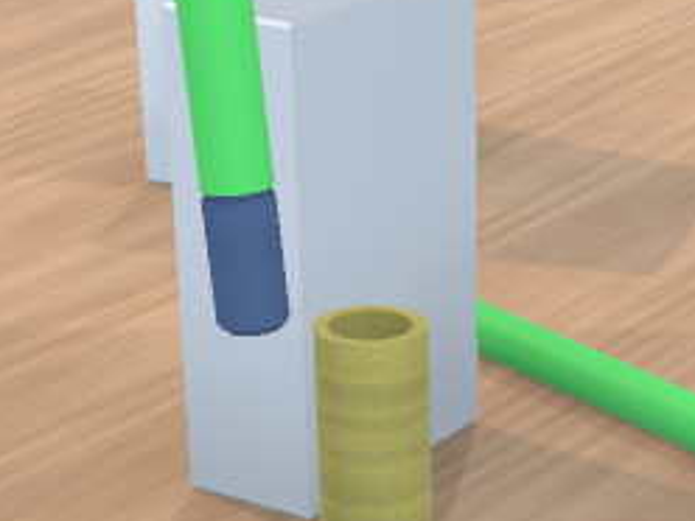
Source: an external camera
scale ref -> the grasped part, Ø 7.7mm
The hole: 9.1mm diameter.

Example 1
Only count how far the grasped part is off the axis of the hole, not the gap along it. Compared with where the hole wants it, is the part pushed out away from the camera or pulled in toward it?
Pulled in
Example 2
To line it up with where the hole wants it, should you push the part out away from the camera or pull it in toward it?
Push out
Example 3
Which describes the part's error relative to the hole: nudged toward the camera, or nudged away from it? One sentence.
It's nudged toward the camera.
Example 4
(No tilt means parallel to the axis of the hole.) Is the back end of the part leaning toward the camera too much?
No
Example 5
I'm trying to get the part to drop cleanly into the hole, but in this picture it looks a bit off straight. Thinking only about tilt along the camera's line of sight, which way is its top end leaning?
Away from the camera
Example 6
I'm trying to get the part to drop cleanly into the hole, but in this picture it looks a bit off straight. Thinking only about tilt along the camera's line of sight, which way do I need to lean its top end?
Toward the camera
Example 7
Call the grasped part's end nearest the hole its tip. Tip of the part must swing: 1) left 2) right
1
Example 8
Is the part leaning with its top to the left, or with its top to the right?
Top to the left
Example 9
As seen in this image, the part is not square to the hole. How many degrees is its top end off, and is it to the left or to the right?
4 degrees, to the left
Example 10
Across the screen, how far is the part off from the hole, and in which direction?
12 mm to the left
